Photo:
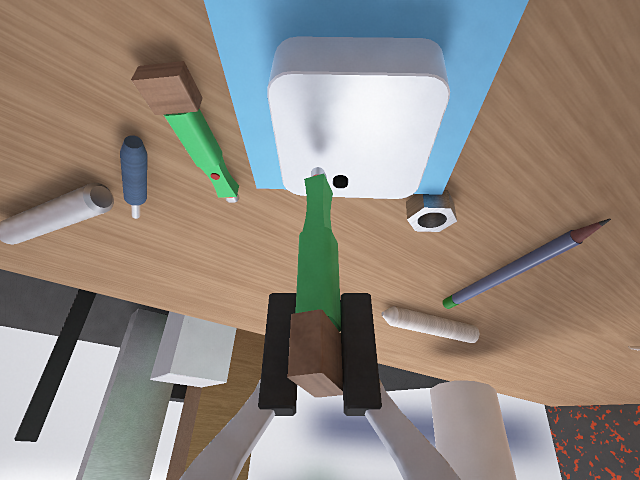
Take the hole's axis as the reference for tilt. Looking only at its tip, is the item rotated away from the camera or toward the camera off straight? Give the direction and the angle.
Away from the camera, 8.2°
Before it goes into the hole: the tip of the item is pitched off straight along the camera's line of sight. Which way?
Away from the lens
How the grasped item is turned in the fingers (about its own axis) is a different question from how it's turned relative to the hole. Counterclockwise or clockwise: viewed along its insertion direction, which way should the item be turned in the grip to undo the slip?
It should be turned clockwise in the grip.
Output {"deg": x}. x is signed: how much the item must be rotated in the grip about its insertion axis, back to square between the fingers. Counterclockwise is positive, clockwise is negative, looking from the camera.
{"deg": -19.8}
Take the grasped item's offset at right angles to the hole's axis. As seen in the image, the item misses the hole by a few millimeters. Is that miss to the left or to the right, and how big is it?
To the left, 7.4 mm
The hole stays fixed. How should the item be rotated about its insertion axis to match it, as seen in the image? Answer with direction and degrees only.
clockwise 18.8 degrees
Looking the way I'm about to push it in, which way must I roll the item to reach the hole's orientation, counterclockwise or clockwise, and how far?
Clockwise, 18.8°.
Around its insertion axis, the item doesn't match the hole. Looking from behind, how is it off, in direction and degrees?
Counter-clockwise by 18.8°
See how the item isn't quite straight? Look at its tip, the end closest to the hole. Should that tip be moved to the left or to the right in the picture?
Right
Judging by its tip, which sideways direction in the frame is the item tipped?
Left
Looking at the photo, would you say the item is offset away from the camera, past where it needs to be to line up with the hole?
No
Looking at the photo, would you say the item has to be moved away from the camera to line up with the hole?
Yes
